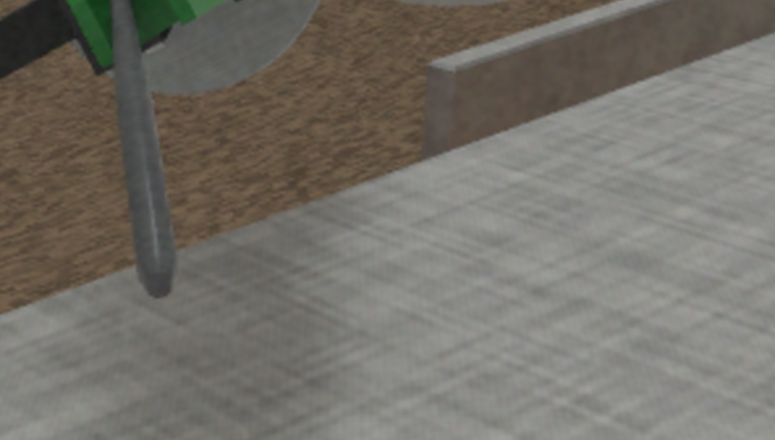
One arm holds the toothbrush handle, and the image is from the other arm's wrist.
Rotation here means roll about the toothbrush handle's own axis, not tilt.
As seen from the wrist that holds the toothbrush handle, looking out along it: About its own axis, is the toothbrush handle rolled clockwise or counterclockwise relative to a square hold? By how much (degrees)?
counterclockwise, 28 degrees
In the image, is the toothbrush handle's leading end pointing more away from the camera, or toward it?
toward
